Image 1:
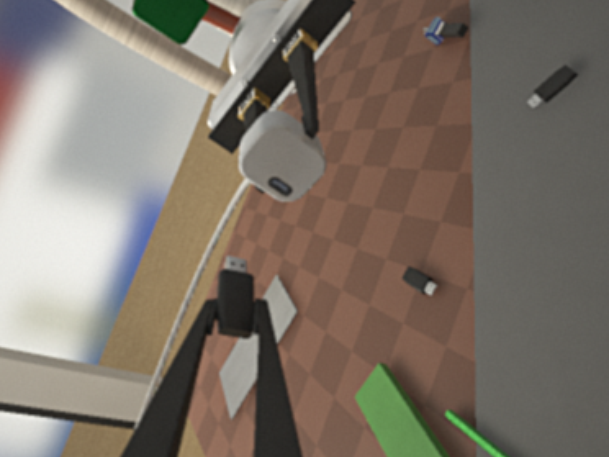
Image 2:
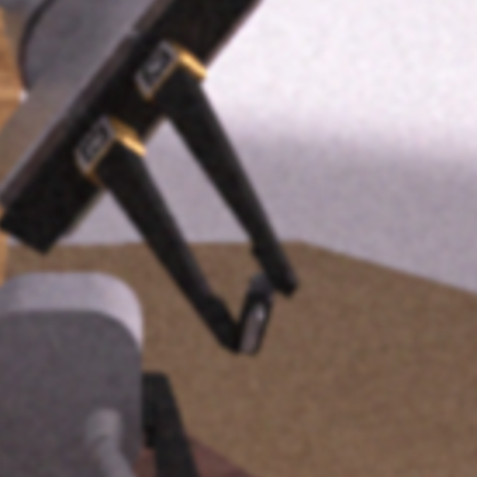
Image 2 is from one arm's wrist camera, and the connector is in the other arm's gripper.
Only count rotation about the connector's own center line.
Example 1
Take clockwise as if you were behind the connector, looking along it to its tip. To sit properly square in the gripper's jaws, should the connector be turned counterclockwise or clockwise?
Counterclockwise
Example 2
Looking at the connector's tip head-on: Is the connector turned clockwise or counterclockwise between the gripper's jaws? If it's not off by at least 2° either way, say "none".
Counterclockwise
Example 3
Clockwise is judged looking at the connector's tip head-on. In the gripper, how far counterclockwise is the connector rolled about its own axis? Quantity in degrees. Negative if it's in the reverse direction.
24
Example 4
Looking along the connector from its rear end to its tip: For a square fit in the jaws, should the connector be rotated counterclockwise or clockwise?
Counterclockwise
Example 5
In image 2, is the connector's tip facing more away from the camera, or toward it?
Toward
